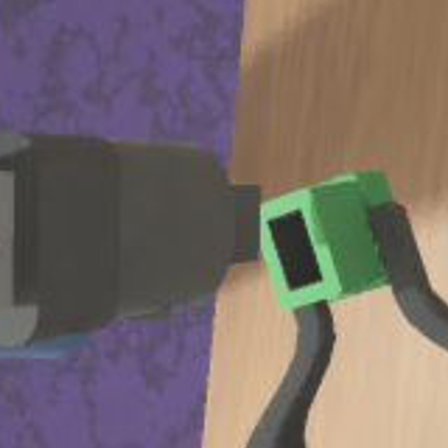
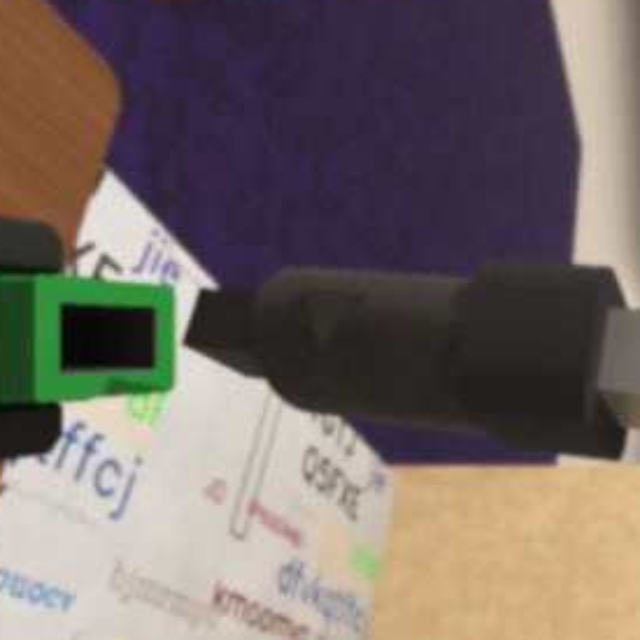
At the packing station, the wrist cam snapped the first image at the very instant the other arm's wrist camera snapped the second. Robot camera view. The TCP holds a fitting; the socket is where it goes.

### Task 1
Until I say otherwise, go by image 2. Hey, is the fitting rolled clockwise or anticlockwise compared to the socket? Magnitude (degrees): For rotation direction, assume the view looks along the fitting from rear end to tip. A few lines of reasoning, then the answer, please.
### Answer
Across its tip, its midline runs from (213, 360) to (229, 308)
Matched to the socket, that would run from (219, 362) to (223, 306)
So it's rolled about 20° clockwise
=> clockwise, 20°
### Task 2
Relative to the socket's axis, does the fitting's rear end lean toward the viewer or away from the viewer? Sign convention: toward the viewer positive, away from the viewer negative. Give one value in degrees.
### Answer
-4
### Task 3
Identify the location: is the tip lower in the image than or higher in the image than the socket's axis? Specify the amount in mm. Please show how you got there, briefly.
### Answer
Tip at (221, 334), socket at (111, 338)
Gap along the axis ≈ 10.3 mm
Pushed straight in, it lands at (158, 334)
Its miss has a component of 4.0 px toward the top of the picture
Scale that way ≈ 7.84 px/mm
Offset = 4.0 / 7.84 = 0.5 mm
=> higher, 0.5 mm
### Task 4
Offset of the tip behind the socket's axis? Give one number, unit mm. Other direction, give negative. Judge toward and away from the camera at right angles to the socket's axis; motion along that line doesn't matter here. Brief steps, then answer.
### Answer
Image 2: tip at (221, 334), socket at (111, 338)
Image 1: tip at (243, 221), socket at (294, 250)
Let g be the gap along the axis, d the offset away from image 2's camera, and s the offset downward in image 2
s ≈ -0.5 mm
In image 2 it looks 12.2 mm out along the axis: 0.66 g + 0.75 d = 12.2
In image 1 it looks -7.1 mm across the axis (down is positive): -1.0 d - 0.06 s = -7.1
Solving: g = 10.4 mm, d = 7.1 mm
=> 7.1
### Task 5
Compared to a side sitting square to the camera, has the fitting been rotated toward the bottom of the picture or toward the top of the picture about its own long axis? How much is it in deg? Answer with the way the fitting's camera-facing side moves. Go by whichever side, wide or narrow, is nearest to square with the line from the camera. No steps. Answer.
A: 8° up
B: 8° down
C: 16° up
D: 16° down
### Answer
C
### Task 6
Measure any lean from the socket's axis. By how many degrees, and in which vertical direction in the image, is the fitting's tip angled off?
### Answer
5° up
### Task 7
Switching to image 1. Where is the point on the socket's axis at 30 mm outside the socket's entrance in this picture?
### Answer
(175, 282)
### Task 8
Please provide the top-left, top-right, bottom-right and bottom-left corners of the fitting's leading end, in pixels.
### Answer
(226, 184), (261, 186), (259, 258), (224, 255)
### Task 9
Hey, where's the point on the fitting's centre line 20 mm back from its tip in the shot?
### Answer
(162, 226)
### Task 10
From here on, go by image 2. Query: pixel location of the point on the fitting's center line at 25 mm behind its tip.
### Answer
(400, 351)
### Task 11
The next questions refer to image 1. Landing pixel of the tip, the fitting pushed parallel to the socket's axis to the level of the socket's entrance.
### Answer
(280, 213)
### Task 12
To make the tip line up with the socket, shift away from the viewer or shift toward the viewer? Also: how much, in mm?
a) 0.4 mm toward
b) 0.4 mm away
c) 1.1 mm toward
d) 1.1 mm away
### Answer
c
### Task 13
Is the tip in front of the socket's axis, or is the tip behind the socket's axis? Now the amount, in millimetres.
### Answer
behind, 1.1 mm
